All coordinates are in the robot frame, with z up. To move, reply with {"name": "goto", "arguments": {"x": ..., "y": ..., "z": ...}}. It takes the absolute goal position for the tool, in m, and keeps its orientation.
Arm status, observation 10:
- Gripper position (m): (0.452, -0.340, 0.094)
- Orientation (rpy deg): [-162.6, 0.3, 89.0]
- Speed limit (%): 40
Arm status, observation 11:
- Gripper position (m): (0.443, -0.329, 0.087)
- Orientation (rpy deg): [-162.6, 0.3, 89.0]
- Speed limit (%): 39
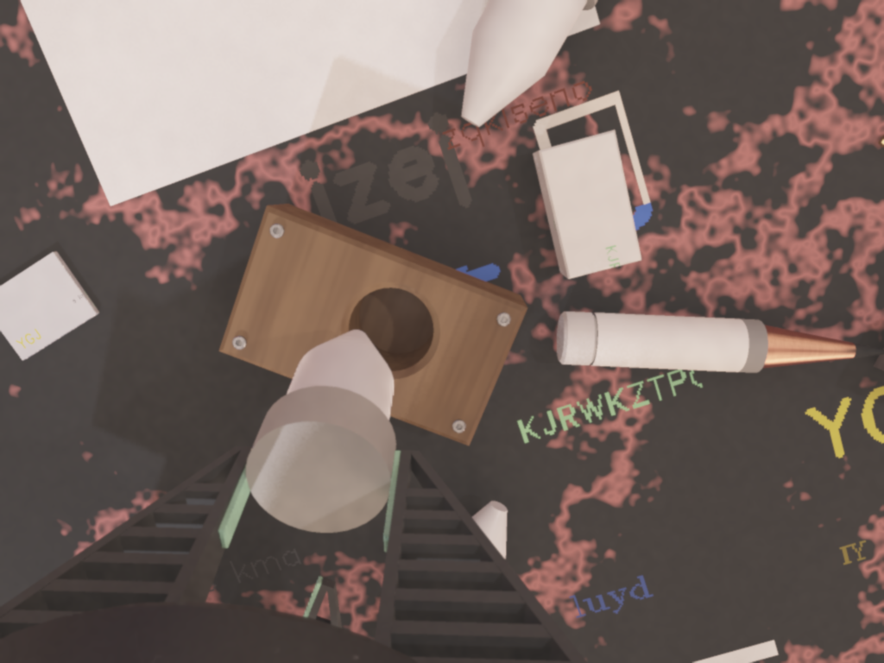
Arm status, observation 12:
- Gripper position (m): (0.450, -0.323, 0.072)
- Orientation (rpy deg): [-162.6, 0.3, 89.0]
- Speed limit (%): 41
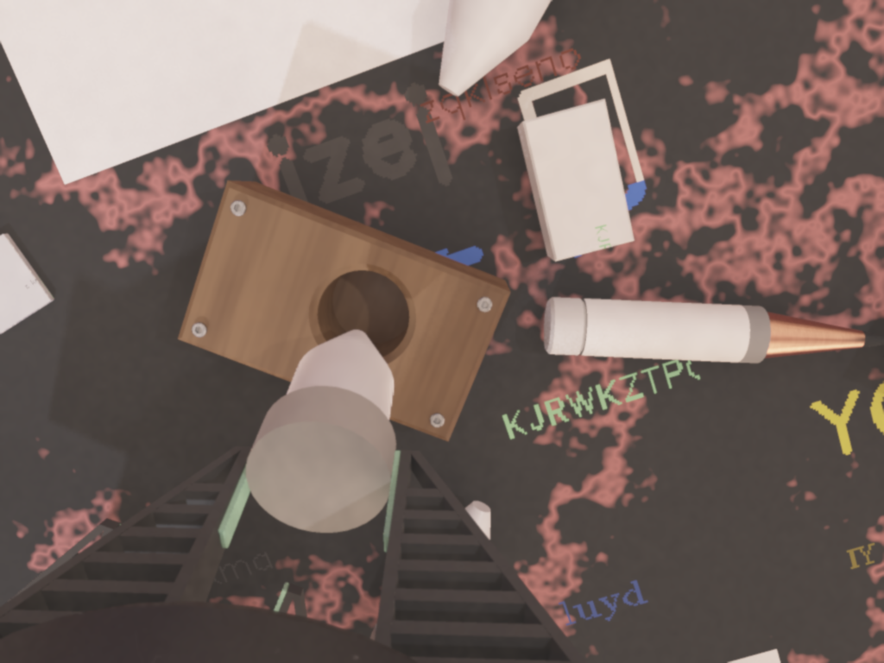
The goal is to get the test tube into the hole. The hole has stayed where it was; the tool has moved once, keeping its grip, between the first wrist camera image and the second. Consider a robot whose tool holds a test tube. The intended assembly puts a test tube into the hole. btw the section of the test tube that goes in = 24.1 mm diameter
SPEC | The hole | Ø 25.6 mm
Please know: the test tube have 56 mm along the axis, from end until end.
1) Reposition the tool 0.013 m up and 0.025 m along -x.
{"name": "goto", "arguments": {"x": 0.425, "y": -0.323, "z": 0.085}}

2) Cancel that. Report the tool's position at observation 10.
(0.452, -0.340, 0.094)
